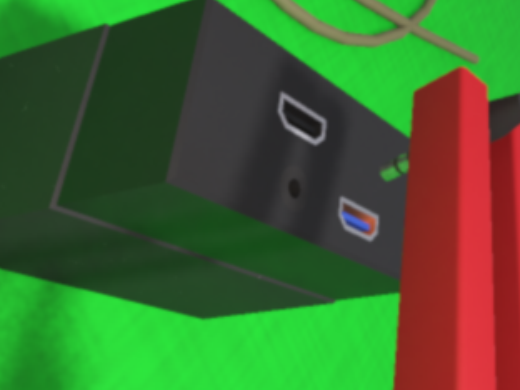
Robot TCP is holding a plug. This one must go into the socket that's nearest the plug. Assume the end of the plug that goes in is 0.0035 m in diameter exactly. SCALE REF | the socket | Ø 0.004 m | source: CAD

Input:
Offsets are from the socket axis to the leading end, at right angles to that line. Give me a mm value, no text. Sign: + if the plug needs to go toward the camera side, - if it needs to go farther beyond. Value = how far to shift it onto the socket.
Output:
3.9

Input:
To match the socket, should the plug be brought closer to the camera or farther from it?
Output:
Closer

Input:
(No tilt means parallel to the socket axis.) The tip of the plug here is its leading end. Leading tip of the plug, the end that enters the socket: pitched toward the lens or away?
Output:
Away

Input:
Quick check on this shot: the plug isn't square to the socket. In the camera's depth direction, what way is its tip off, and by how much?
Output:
Away from the camera, 7°

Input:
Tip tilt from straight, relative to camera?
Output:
7° away from the camera.

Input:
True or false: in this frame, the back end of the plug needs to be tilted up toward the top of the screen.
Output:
False

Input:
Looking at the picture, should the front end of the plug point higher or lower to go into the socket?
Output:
higher

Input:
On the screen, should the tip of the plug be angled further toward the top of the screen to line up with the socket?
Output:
Yes
